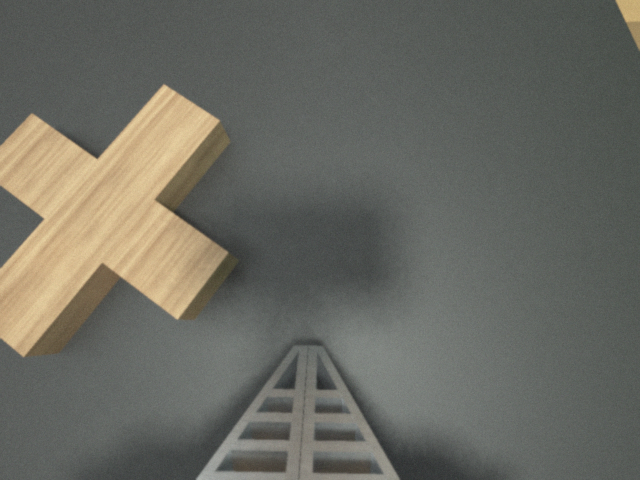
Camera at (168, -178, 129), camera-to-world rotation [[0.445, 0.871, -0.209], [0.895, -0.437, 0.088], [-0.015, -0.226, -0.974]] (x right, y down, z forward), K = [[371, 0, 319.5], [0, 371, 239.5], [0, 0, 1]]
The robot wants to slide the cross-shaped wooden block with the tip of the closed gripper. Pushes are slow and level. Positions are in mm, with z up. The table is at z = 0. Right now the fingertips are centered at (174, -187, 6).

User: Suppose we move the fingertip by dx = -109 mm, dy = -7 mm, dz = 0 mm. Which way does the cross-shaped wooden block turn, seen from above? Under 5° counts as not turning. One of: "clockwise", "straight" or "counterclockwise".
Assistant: counterclockwise

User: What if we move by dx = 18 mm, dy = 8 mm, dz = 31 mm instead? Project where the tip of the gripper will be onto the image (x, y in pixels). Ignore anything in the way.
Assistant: (367, 424)
